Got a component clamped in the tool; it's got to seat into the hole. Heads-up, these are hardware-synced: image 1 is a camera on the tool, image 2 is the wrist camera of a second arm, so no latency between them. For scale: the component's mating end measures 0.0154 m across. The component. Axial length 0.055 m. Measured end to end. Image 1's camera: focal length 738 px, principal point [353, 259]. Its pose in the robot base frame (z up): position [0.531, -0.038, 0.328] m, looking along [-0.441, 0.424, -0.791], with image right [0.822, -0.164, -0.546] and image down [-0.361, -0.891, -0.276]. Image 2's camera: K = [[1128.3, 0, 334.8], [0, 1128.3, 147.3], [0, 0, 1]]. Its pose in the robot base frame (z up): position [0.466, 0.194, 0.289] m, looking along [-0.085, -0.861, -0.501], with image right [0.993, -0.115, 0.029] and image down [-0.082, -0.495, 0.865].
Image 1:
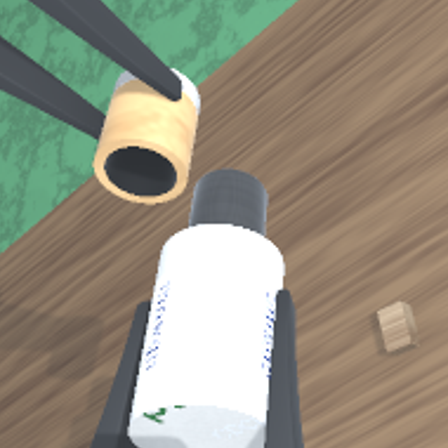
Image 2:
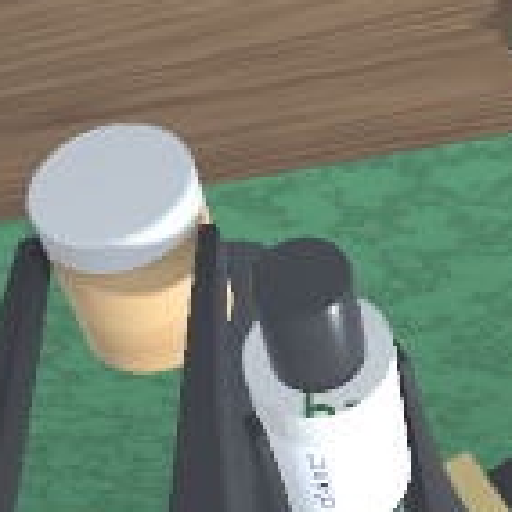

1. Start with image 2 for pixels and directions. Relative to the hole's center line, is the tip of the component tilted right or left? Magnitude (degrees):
0°
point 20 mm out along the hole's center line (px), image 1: [125, 243]
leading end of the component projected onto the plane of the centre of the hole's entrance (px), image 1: [234, 166]
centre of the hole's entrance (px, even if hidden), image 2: [158, 309]
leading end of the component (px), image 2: [300, 275]
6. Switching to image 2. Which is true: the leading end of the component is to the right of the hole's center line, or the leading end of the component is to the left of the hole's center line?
right
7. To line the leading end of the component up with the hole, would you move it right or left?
left
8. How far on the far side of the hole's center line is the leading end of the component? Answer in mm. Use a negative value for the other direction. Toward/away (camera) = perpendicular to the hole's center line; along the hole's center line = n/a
4.9
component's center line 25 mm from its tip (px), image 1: [219, 289]
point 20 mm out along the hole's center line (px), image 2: [189, 391]
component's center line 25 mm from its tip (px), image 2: [322, 373]
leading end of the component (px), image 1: [231, 193]
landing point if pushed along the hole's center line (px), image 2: [292, 239]
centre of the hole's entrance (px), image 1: [141, 172]
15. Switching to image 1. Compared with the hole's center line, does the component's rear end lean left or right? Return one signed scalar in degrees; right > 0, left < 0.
0
